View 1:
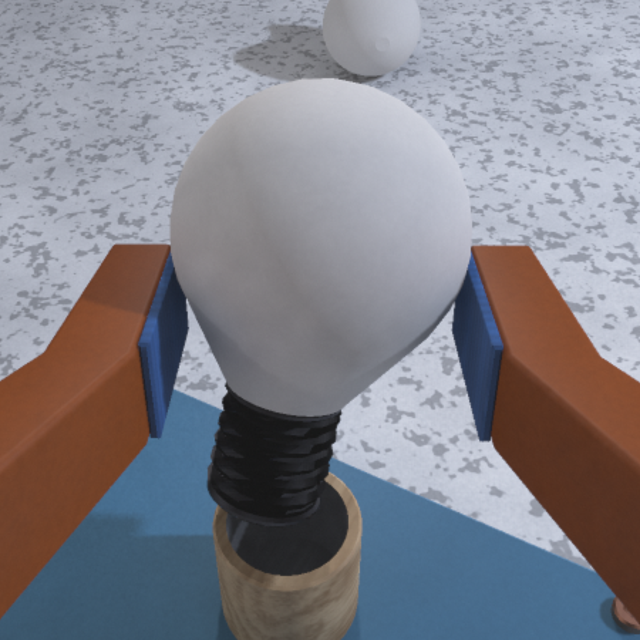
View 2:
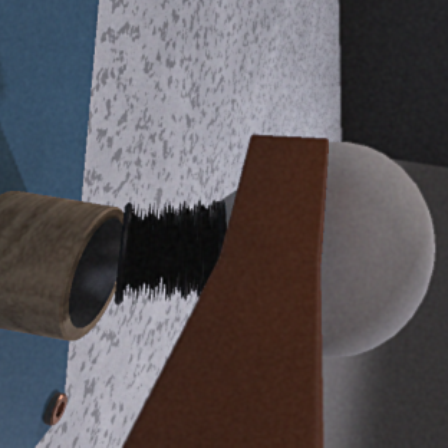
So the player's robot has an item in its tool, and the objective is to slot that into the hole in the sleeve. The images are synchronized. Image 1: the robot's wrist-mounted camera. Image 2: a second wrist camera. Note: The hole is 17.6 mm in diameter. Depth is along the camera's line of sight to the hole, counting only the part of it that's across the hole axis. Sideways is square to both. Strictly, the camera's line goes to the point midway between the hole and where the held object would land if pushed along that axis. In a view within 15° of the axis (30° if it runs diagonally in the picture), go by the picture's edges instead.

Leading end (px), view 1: [262, 493]
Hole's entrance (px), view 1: [287, 519]
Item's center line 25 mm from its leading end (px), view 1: [298, 332]
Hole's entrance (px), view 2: [99, 271]
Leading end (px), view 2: [119, 252]
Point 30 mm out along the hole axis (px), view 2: [267, 299]
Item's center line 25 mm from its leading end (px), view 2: [263, 245]
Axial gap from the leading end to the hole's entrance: 3 mm
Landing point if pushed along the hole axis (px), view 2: [101, 249]
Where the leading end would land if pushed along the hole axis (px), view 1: [263, 508]
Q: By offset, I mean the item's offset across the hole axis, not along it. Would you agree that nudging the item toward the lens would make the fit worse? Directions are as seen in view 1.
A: No
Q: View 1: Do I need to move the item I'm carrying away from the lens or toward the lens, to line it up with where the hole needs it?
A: I need to move it toward the lens.
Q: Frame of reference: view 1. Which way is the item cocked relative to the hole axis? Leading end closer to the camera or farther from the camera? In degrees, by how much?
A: 20.6° closer
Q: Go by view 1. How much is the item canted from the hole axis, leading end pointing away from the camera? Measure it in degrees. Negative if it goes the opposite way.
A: -20.6
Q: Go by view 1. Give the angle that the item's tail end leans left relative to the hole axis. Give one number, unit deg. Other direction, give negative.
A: -13.6
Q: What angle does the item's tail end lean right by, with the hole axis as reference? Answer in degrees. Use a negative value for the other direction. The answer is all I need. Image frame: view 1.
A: 13.6
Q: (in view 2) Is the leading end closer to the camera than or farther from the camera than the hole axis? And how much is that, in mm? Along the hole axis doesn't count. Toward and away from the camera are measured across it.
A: 2 mm closer
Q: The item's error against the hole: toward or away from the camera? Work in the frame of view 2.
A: Toward
